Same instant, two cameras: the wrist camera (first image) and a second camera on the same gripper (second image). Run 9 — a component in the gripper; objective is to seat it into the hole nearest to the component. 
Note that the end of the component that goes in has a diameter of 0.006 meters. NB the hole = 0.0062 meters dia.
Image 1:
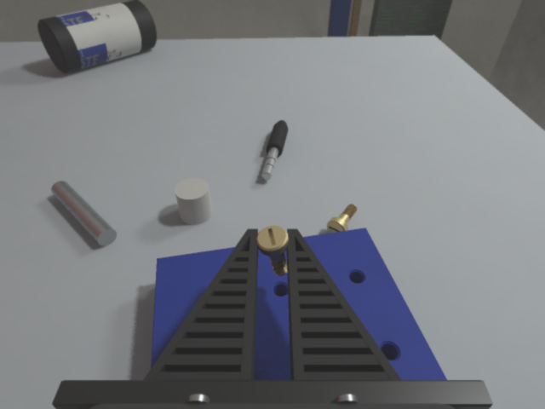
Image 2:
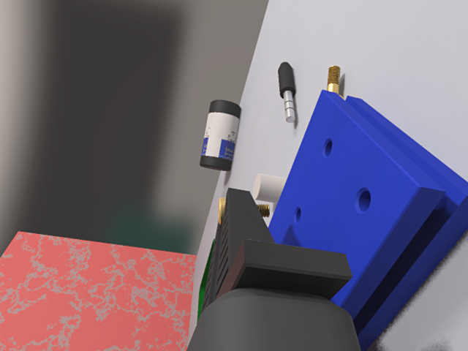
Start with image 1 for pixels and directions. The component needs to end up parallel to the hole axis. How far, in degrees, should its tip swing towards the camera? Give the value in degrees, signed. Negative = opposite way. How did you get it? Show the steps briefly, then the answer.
Tip at (281, 269)
20 mm back along its center line: (272, 239)
If it were straight, that would be at (282, 235)
The difference has a component of 3.3 px towards the camera
At about 2.08 px/mm, that's 3.3 / 2.08 = 1.6 mm
Its back end leans asin(1.6 / 20) = 5° that way, so its tip points away from the camera
So: 5

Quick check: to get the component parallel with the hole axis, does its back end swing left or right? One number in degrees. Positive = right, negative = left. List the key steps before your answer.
Tip at (281, 269)
20 mm back along its center line: (272, 239)
If it were straight, that would be at (282, 235)
The difference has a component of 9.5 px left
At about 2.8 px/mm, that's 9.5 / 2.8 = 3.4 mm
Its back end leans asin(3.4 / 20) = 10° that way, so its tip points right
So: 10
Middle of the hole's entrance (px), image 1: (280, 289)
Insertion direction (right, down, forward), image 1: [0.00, 0.74, 0.68]
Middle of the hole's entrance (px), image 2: (297, 215)
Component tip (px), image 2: (268, 210)
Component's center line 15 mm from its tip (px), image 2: (234, 211)
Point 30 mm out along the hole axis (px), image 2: (230, 204)
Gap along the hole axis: 13.2 mm
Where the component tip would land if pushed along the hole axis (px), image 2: (297, 215)
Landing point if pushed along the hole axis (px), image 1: (280, 289)
